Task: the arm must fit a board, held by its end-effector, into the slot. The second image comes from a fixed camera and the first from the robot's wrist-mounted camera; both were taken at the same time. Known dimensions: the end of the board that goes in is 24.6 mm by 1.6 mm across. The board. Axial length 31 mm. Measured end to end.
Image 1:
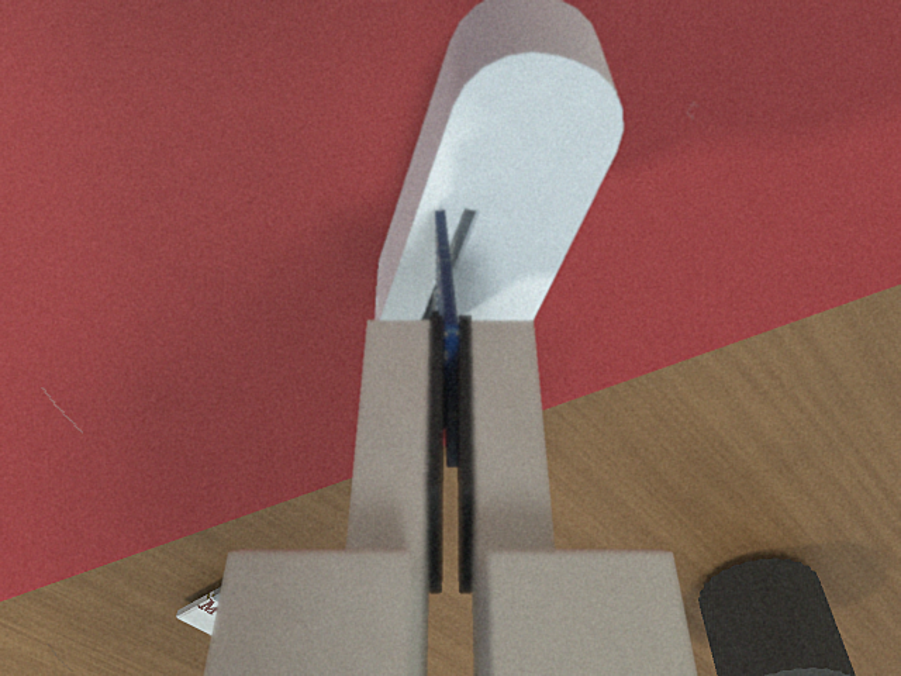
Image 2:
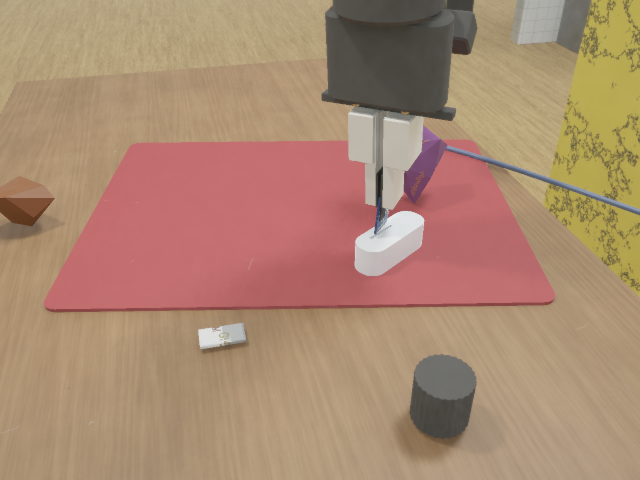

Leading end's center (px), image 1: (440, 278)
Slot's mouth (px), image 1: (446, 272)
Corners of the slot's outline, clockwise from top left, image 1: (464, 209), (476, 212), (430, 328), (419, 326)
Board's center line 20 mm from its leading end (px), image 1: (447, 352)
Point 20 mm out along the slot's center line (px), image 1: (448, 356)
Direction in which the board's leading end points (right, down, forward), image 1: [-0.06, -0.59, 0.81]
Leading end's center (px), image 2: (380, 227)
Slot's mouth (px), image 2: (381, 231)
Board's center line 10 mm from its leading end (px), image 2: (382, 216)
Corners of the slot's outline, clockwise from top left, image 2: (369, 237), (390, 224), (392, 225), (371, 238)
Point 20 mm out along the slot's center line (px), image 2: (382, 208)
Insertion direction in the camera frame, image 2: [0.00, 0.82, 0.57]
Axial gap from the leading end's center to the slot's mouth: 2.5 mm
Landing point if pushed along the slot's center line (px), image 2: (380, 230)
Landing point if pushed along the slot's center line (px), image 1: (440, 268)
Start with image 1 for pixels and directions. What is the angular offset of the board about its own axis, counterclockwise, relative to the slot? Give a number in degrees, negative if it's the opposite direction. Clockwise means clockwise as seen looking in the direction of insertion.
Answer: 17.5
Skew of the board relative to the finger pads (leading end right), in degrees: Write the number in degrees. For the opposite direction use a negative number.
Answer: -3.3
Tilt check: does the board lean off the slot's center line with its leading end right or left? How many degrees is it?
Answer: 2.2° left
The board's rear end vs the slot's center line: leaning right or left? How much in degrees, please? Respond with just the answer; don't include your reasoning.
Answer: 2.2° right
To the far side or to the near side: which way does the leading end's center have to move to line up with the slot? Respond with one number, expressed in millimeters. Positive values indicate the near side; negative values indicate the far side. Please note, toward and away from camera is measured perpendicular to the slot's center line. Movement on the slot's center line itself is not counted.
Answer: -0.9
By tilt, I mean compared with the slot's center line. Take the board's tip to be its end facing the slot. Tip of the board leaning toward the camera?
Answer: No
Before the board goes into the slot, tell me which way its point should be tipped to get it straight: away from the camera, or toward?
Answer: Toward
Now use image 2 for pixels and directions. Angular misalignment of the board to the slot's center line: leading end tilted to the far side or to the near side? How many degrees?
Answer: 5.0° to the near side
